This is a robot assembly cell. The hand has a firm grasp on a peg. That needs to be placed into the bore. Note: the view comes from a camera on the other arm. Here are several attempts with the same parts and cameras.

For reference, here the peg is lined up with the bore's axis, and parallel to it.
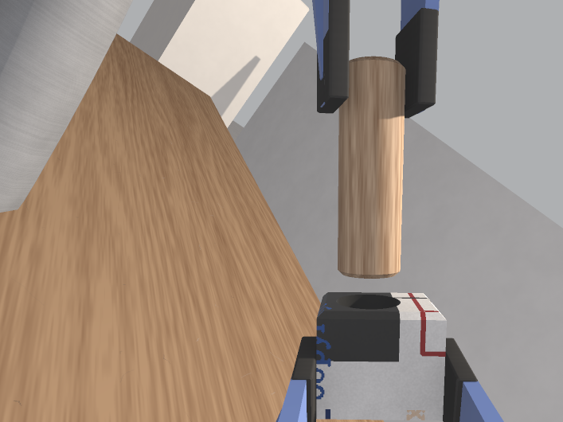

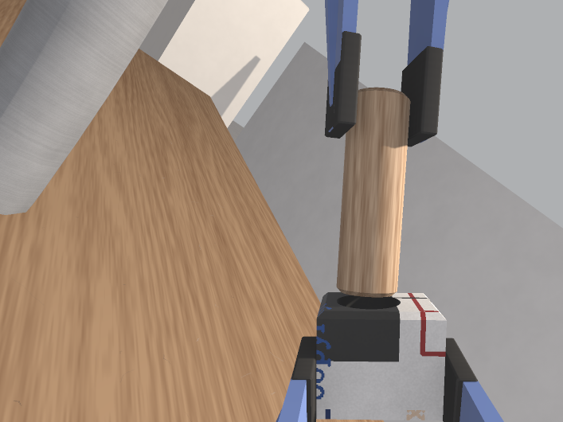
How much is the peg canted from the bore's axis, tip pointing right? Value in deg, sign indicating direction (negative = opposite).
-3
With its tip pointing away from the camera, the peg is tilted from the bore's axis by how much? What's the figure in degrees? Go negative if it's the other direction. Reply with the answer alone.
-4
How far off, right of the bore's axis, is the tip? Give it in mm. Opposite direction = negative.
-0.7
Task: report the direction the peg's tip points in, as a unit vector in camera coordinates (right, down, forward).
[-0.06, 1.00, 0.06]

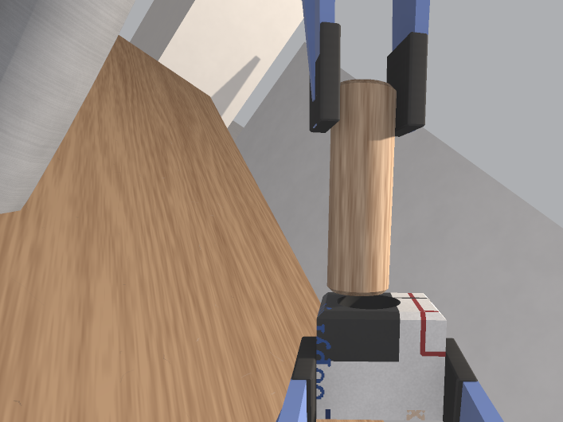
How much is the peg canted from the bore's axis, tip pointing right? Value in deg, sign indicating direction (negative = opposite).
-1
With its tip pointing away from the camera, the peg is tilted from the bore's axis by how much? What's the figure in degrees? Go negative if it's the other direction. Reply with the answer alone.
0
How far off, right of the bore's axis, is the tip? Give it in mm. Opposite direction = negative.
-3.8
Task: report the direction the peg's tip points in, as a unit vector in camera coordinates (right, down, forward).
[-0.03, 0.99, 0.12]

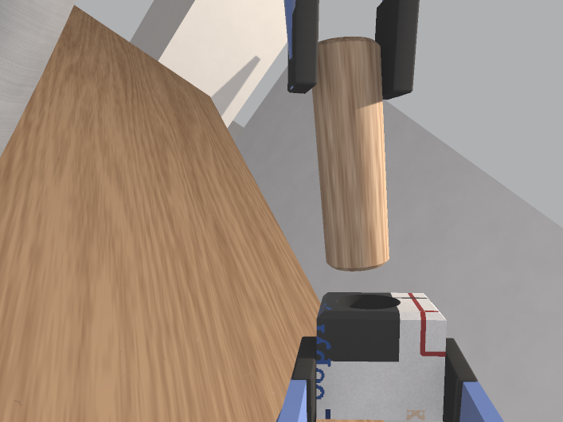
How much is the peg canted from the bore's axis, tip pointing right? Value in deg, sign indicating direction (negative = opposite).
4
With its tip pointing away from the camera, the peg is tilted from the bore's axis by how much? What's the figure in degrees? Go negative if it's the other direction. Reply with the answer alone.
8
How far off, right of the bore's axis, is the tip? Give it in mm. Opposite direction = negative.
-3.8
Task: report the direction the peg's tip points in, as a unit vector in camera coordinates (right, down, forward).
[0.07, 0.97, 0.25]

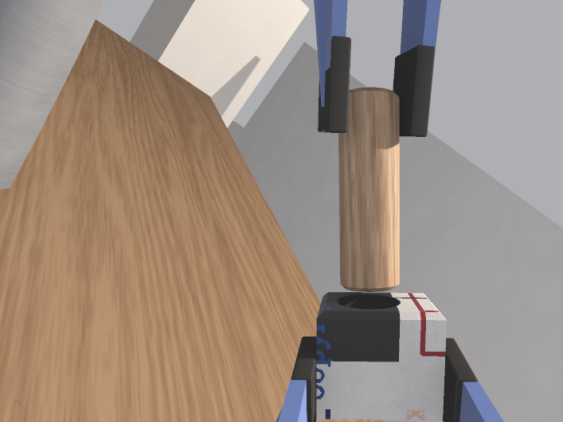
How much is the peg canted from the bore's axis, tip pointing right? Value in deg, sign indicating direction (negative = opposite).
1
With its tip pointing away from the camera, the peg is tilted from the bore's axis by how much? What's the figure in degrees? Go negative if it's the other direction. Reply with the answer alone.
-1
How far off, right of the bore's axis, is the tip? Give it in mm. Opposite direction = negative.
0.4
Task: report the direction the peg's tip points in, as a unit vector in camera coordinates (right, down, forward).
[0.01, 0.99, 0.10]

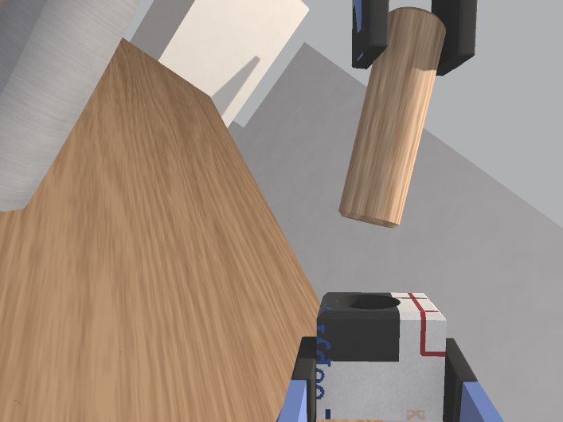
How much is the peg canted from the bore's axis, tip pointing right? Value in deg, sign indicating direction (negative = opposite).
-12
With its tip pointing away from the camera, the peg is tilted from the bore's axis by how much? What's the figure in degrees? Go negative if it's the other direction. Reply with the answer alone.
-4
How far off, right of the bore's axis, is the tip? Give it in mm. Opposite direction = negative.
-0.6
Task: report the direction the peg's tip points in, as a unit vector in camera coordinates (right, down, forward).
[-0.23, 0.97, 0.06]

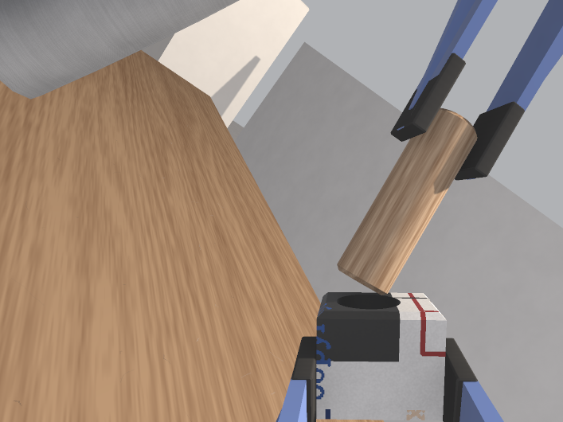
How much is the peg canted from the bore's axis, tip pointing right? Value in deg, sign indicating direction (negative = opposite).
-29
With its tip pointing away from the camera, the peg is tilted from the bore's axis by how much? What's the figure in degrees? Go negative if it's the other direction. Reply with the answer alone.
-10
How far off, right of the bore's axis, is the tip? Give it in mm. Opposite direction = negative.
-3.0
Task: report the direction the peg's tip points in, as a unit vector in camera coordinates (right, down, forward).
[-0.50, 0.86, -0.02]

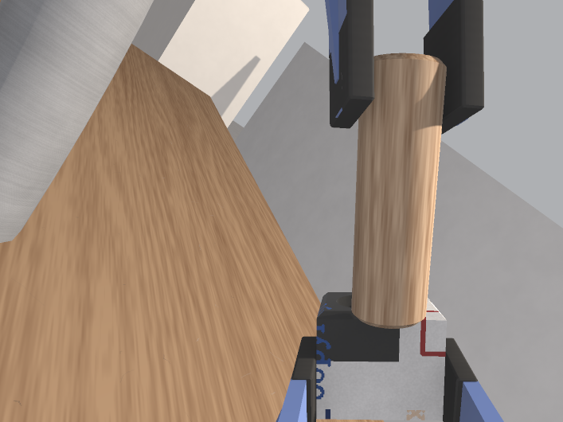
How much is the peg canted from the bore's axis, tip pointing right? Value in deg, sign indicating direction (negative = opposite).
-2
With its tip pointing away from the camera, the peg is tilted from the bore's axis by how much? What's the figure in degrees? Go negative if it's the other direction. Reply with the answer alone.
7
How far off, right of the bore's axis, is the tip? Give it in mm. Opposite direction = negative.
6.3
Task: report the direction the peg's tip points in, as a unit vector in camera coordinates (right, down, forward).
[-0.03, 0.97, 0.24]
